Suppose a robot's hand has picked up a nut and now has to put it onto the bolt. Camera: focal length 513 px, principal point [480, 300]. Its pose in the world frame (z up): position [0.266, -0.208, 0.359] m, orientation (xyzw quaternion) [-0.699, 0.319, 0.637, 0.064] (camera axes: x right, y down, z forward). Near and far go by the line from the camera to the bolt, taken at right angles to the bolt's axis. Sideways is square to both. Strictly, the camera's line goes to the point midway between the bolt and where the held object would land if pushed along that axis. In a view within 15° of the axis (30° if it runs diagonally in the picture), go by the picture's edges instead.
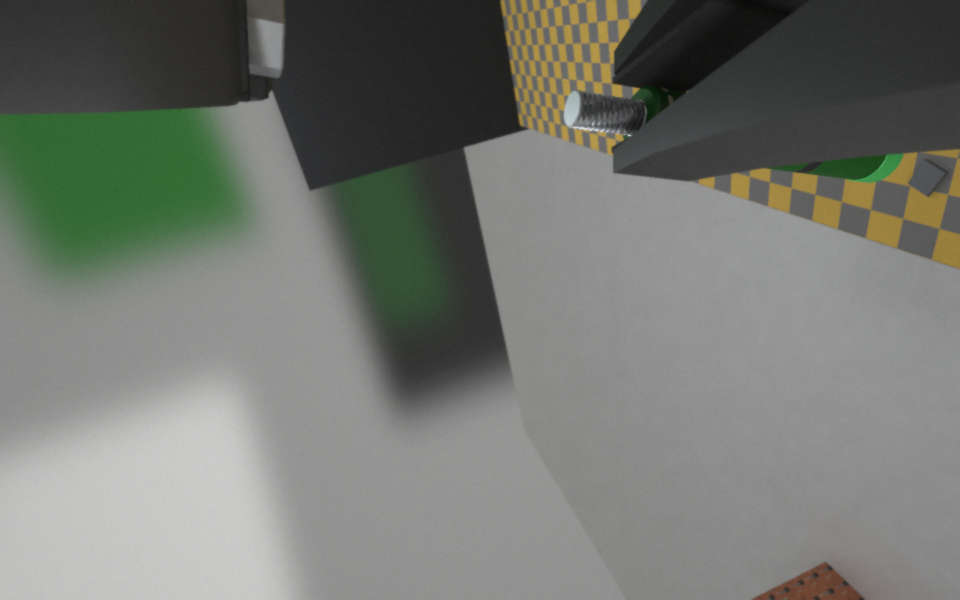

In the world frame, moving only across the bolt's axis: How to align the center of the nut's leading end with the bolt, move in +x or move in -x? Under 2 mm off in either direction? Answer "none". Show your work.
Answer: Move down in the image ≈ 3.4 mm, along [-0.81, -0.47, 0.36]
Move away from the camera ≈ -0.3 mm, along [-0.52, 0.85, -0.04]
x: 3.4 × -0.81 + -0.3 × -0.52 = -2.6 mm
=> -x

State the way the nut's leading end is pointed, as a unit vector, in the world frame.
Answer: [-0.37, -0.11, -0.92]

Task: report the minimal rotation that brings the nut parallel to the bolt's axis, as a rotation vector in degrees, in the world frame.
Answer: [-6, -5, 3]

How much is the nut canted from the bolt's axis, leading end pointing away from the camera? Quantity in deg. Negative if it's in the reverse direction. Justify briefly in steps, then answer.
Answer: If it were straight, the nut would be seen about 94° from end-on
It's seen about 86° from end-on
Its tail end leans 94 - 86 = 8° toward the camera, so its leading end points away from the camera
=> 8

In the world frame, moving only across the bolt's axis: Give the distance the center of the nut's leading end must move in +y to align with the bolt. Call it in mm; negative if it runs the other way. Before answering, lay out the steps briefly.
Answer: Move down in the image ≈ 3.4 mm, along [-0.81, -0.47, 0.36]
Move away from the camera ≈ -0.3 mm, along [-0.52, 0.85, -0.04]
y: 3.4 × -0.47 + -0.3 × 0.85 = -1.9 mm
=> -1.9

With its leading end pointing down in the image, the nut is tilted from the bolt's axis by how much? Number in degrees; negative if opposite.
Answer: 1
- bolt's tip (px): [571, 108]
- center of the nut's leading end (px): [281, 36]
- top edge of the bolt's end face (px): [575, 89]
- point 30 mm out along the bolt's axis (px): [387, 80]
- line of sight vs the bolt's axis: 65 degrees
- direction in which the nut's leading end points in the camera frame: [0.91, -0.01, 0.42]
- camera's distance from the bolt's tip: 9.1 cm
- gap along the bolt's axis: 44.5 mm
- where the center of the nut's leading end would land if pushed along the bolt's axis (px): [575, 86]
